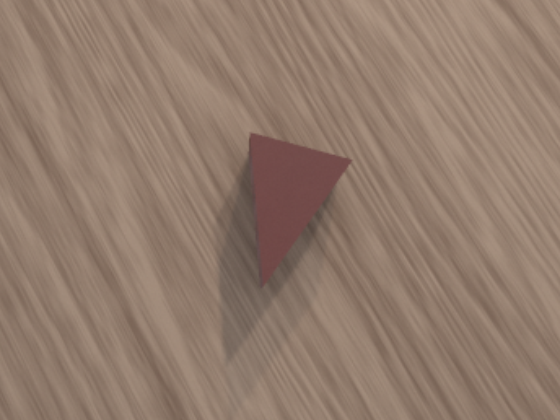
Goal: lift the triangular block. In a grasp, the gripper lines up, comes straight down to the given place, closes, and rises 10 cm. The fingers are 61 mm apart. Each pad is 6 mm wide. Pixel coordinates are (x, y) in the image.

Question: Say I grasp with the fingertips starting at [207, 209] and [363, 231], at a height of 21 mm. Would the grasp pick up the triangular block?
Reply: Yes
